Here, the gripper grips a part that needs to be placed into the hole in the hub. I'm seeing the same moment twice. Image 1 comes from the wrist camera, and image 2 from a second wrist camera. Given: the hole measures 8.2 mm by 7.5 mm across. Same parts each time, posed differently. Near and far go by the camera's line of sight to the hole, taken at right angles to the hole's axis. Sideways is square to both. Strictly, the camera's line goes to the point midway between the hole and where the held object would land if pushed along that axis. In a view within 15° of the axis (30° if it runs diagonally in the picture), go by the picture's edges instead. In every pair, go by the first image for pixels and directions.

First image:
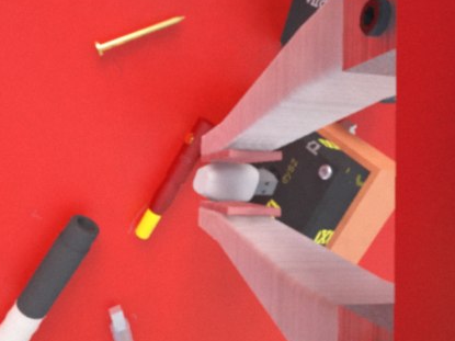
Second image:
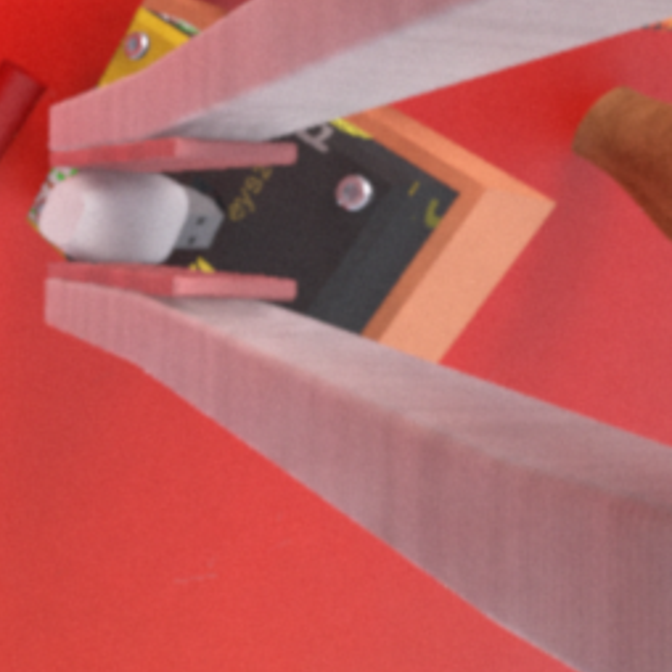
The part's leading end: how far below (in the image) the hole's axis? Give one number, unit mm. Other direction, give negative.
+2.1
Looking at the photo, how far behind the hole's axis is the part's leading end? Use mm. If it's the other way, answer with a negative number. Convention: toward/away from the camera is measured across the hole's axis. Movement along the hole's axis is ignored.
-3.3
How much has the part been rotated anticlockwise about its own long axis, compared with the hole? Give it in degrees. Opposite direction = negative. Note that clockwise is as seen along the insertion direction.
+6
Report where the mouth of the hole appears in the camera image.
(272, 178)

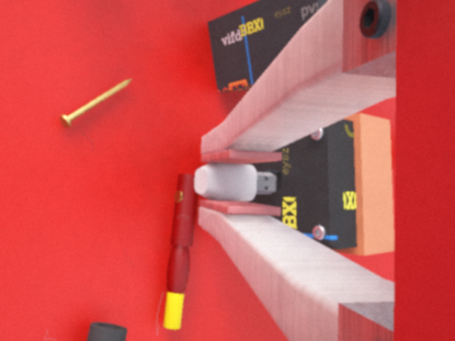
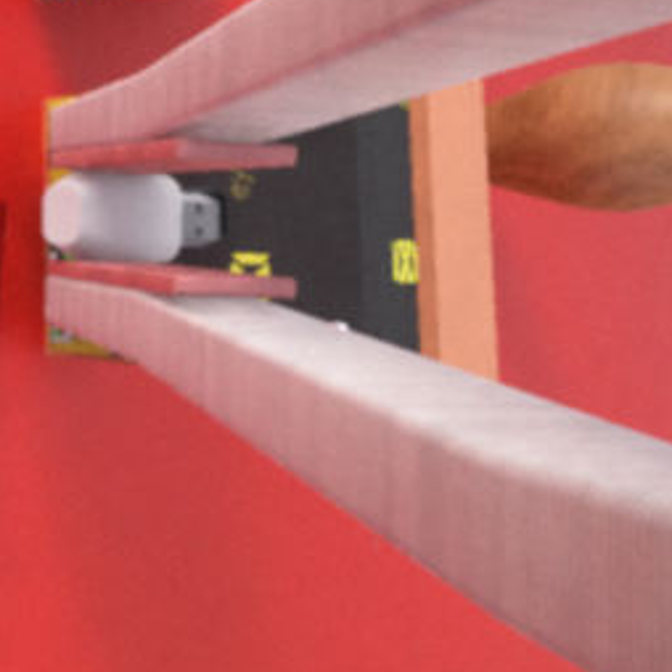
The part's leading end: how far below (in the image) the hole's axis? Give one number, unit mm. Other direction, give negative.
+1.2
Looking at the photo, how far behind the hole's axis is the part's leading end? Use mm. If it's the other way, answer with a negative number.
-1.2
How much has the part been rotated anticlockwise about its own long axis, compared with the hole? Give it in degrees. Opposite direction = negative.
-3
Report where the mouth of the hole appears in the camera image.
(273, 180)

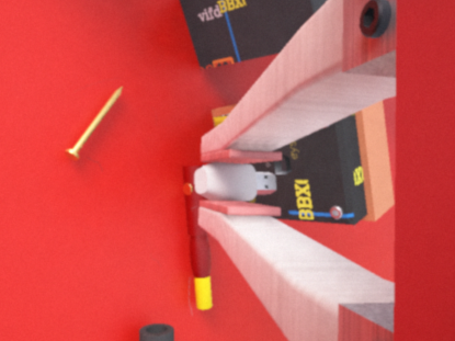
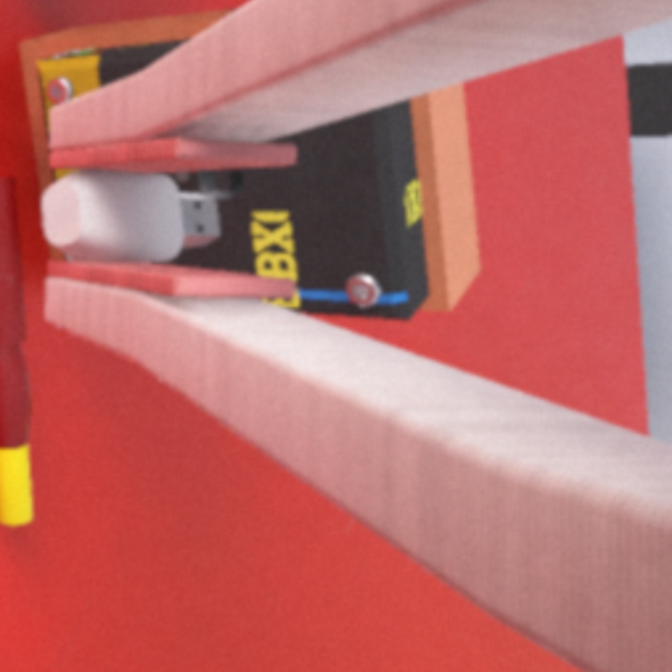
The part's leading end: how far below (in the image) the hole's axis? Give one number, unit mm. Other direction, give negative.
+4.3
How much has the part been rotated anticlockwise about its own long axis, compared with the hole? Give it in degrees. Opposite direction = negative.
+8
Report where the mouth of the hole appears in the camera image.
(282, 164)

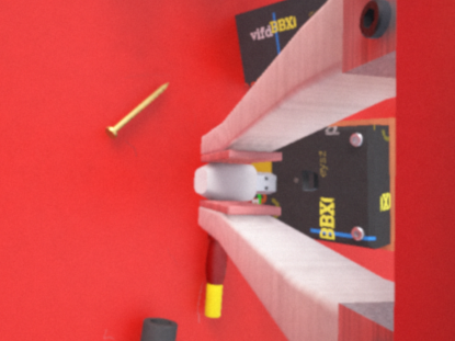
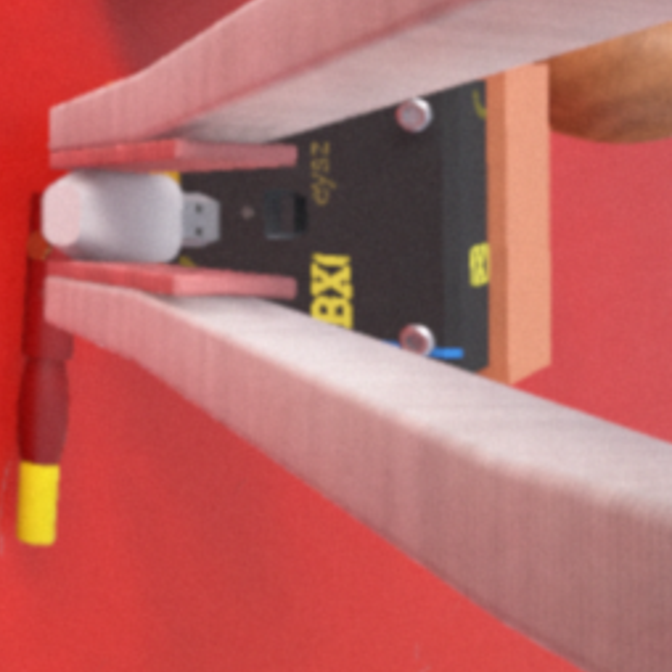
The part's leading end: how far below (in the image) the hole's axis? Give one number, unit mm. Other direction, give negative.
-0.8
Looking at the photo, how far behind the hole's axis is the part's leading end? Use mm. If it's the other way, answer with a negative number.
+3.8
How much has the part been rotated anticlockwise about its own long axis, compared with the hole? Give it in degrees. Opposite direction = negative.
+1
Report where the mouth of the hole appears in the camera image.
(310, 180)

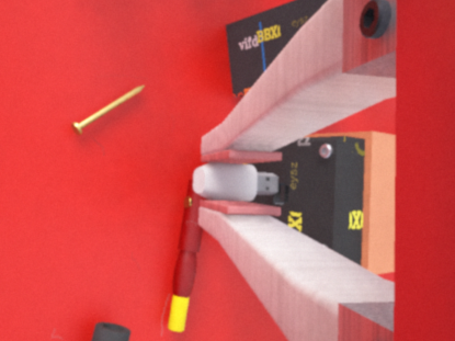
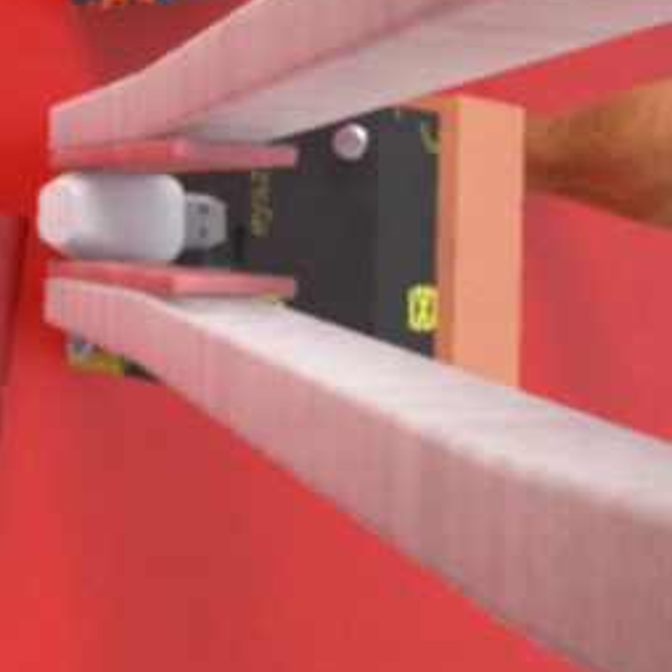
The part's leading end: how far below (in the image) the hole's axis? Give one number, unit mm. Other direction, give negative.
-3.5
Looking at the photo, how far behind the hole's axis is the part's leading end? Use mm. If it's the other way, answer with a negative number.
-0.9
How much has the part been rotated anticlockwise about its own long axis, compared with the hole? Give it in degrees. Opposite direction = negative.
+1
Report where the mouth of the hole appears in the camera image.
(281, 193)
